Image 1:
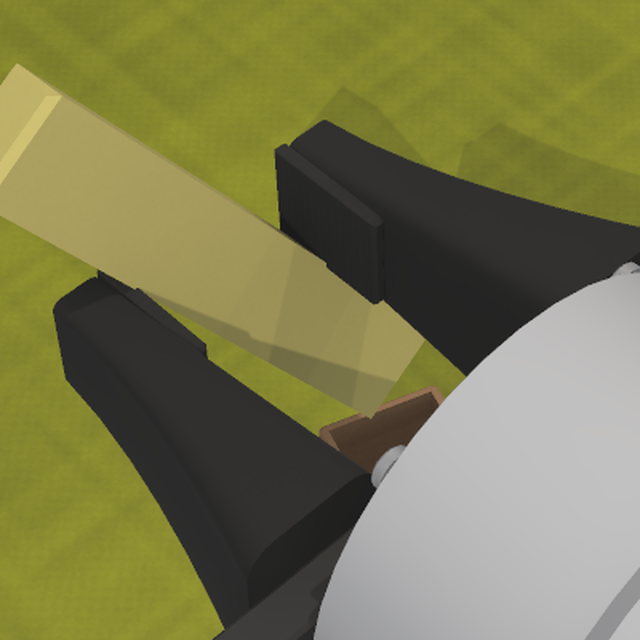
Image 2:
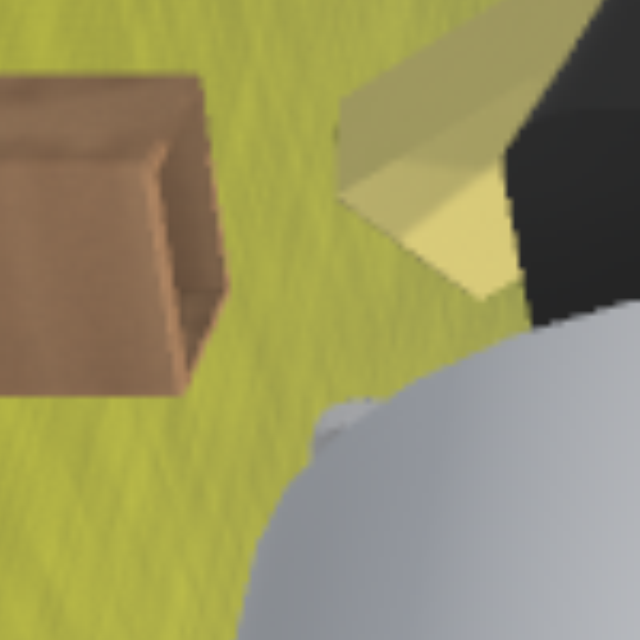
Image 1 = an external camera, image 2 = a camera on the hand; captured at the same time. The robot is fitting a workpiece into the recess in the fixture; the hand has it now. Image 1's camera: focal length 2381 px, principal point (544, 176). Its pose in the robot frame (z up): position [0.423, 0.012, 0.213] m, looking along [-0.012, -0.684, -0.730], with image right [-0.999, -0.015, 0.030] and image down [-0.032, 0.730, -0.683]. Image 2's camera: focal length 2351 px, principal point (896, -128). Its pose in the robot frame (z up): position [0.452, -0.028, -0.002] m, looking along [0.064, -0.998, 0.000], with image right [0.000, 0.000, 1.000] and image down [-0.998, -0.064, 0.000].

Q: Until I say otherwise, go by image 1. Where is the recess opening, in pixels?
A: (395, 436)
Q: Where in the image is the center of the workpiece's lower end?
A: (384, 361)
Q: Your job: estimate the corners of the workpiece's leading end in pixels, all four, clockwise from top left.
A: (394, 311), (426, 334), (374, 411), (342, 387)
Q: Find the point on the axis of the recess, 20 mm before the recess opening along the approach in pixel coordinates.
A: (392, 343)
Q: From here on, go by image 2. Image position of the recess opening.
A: (193, 232)
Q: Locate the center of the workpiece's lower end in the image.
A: (399, 207)
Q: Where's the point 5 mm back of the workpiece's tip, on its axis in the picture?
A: (457, 172)
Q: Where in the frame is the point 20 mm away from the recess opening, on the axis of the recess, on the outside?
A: (499, 232)
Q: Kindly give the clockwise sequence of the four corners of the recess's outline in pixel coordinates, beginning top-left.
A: (199, 92), (226, 287), (187, 374), (156, 171)
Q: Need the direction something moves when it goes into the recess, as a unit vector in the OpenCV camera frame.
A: [-1.00, 0.00, 0.00]
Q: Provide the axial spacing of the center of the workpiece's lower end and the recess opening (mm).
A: 13
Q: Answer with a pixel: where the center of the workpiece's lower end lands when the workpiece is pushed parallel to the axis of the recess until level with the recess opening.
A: (206, 207)
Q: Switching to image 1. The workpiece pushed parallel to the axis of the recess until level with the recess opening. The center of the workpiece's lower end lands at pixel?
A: (386, 420)
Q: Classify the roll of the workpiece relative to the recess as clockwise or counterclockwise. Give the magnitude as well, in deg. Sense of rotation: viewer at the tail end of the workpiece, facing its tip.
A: 19.0 deg counterclockwise
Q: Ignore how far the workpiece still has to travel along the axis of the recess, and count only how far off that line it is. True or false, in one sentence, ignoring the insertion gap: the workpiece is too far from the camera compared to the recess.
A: True, it is too far from the camera.
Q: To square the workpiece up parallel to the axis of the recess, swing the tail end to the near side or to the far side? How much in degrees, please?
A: 17.0 deg to the far side
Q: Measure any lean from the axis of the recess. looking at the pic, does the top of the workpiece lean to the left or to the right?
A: left
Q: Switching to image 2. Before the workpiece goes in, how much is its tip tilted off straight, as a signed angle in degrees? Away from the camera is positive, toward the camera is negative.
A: +21.9°
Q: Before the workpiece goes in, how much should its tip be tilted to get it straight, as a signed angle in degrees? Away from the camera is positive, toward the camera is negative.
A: -21.9°
